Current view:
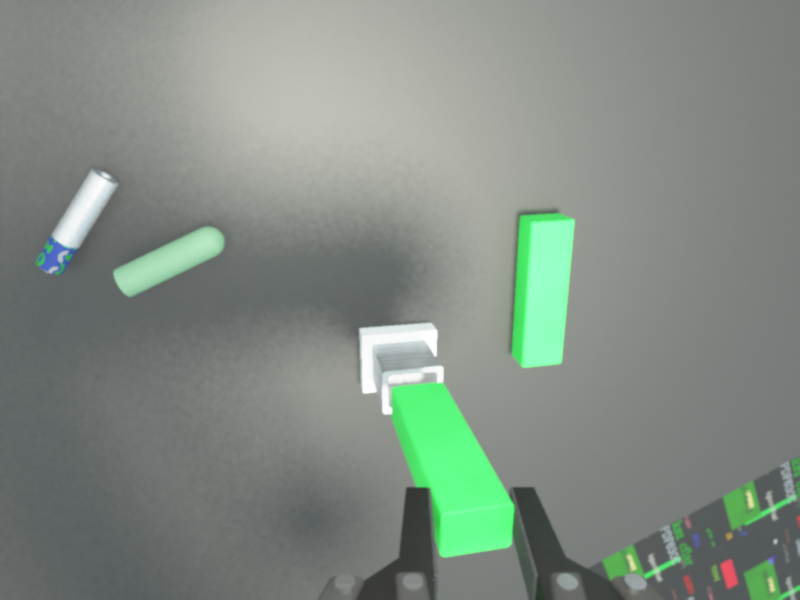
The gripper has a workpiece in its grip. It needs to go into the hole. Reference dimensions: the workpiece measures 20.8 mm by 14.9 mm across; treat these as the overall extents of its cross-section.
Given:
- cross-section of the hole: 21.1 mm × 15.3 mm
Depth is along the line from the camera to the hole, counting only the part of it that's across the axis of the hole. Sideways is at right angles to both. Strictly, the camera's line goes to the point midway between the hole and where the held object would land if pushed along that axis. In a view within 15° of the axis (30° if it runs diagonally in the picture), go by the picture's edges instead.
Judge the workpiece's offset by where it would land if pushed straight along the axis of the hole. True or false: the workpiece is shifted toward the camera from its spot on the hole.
True

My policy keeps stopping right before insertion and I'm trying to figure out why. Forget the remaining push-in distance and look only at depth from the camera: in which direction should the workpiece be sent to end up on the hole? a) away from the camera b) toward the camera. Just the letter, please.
a
